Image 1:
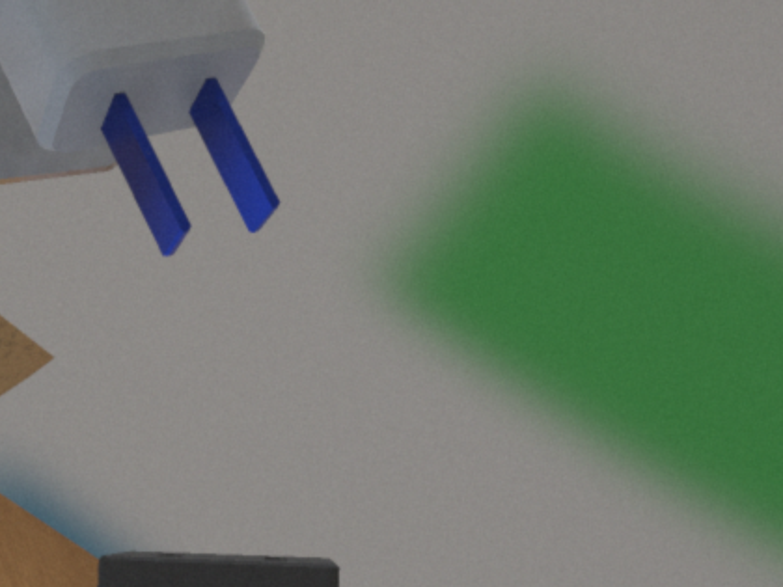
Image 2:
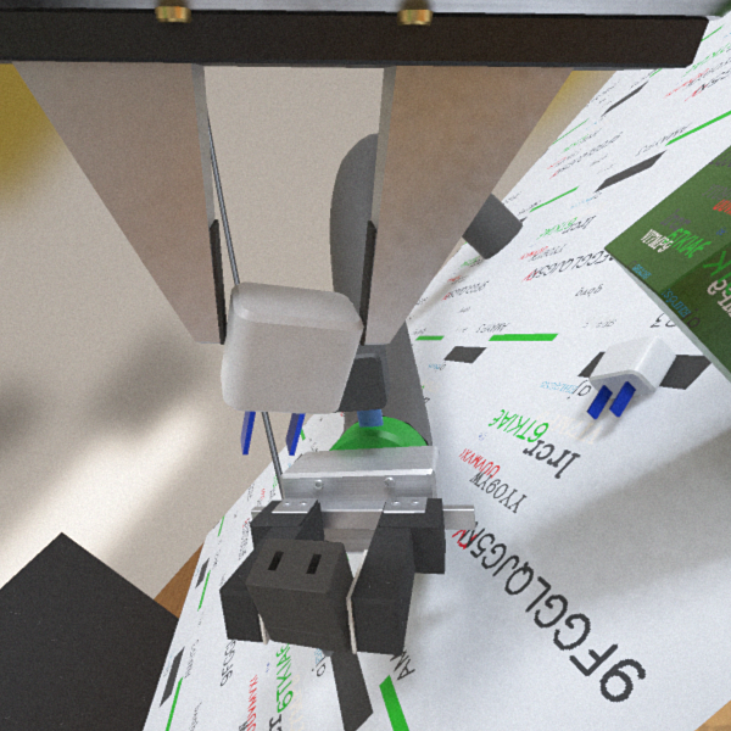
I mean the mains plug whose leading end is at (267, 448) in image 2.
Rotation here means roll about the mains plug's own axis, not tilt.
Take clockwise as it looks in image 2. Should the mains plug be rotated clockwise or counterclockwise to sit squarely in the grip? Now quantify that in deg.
clockwise, 10.3°
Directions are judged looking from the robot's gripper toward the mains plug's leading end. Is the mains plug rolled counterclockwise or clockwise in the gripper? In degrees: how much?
counterclockwise, 10.3°
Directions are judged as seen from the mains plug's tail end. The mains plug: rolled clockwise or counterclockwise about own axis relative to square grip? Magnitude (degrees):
counterclockwise, 10.3°
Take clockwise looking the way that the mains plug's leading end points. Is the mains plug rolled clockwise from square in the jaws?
no
